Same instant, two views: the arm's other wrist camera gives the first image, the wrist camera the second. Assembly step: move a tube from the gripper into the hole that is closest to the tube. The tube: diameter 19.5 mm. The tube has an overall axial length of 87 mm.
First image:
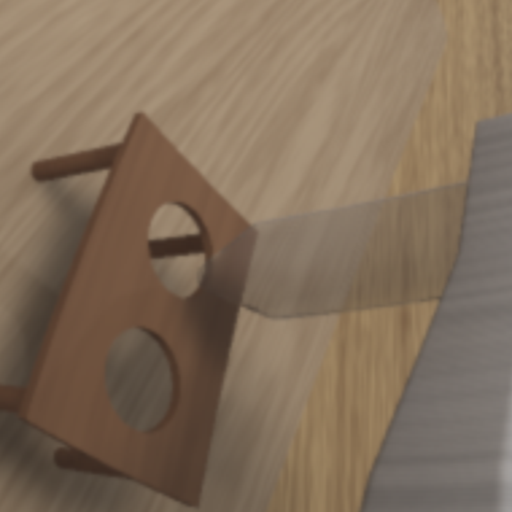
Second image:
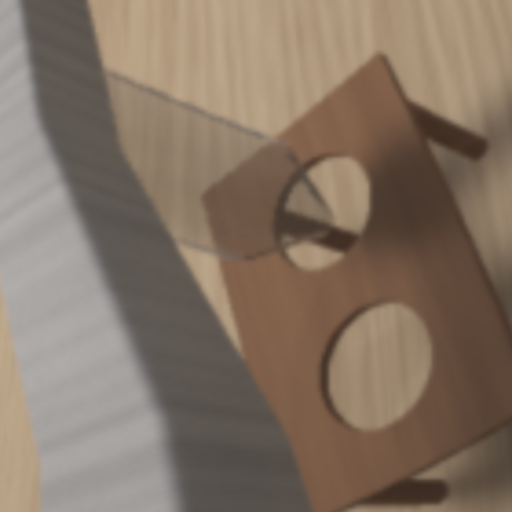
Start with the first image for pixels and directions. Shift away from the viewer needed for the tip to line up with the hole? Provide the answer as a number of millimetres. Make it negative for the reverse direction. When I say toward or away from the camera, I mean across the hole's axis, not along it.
+1.2
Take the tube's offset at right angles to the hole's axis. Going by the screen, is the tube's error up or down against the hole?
The error is down on the screen.
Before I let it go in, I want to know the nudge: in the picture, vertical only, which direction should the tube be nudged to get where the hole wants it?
Up
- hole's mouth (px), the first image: (182, 249)
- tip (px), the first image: (204, 278)
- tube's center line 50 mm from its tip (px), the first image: (421, 246)
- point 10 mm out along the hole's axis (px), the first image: (217, 245)
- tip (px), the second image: (322, 222)
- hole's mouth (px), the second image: (320, 211)
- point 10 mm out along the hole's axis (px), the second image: (283, 197)
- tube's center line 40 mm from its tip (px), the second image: (144, 160)
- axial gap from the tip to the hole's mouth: 5.8 mm
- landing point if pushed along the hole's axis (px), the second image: (343, 229)
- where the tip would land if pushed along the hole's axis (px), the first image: (183, 280)
